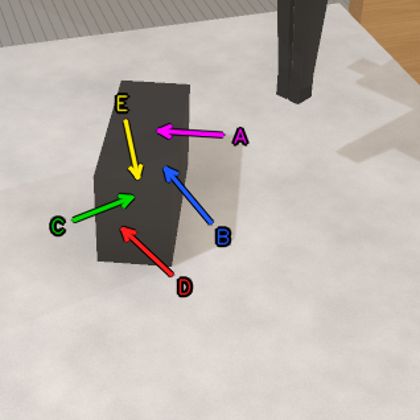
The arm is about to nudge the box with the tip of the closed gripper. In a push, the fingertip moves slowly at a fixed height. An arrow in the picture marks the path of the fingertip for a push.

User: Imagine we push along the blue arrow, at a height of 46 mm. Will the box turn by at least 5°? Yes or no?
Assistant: Yes
